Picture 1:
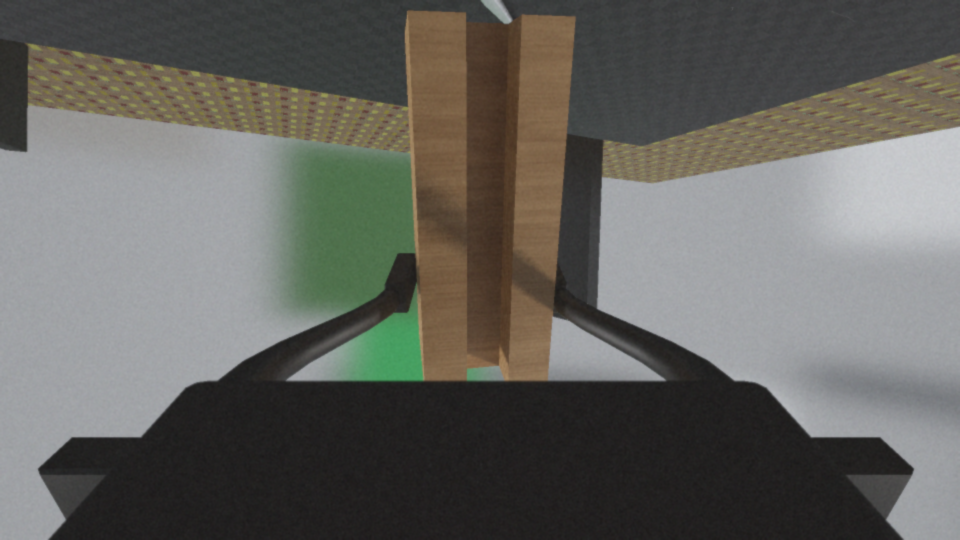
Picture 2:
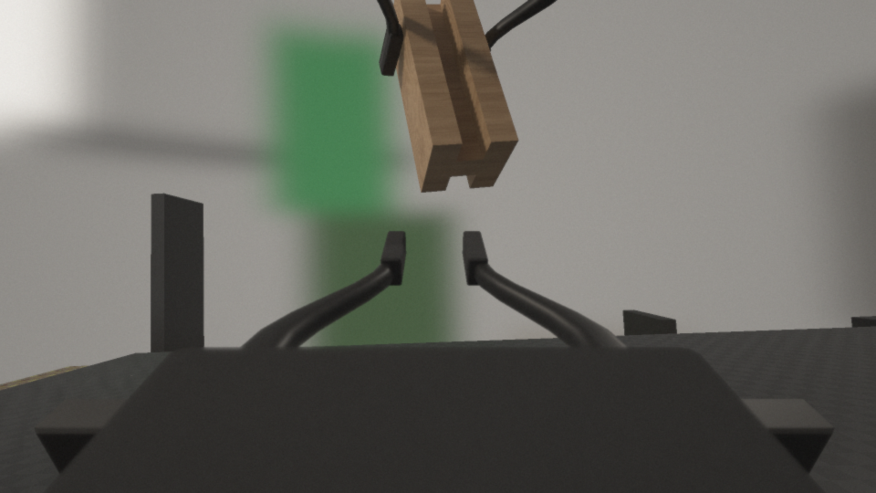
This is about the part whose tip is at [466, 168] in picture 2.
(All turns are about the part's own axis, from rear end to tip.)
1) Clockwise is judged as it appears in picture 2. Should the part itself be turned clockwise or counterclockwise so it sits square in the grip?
Clockwise
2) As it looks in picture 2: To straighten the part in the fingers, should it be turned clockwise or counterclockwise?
Clockwise
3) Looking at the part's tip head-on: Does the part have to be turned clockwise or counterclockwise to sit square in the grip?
Clockwise
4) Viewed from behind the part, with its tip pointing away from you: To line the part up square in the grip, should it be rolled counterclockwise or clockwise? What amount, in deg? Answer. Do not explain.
10° counterclockwise
